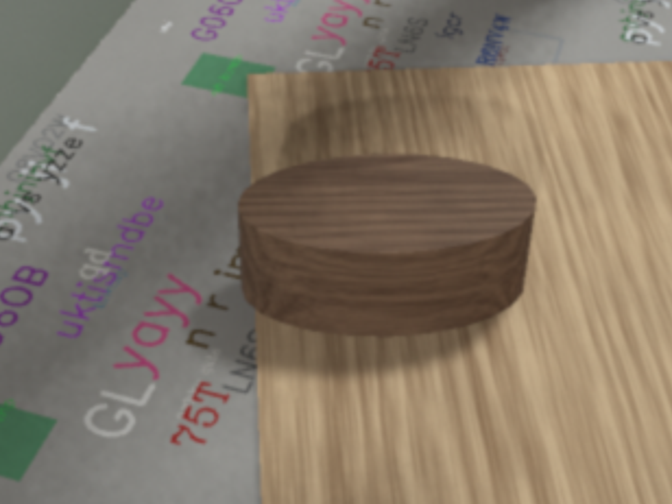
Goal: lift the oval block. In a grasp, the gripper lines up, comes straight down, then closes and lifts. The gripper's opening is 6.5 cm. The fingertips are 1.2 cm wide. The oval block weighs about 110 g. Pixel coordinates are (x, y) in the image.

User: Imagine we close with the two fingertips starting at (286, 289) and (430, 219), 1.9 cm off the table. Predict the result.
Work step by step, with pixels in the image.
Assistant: Way in: a finger hits the oval block at (276, 235).
Answer: A finger hits the oval block on the way in.
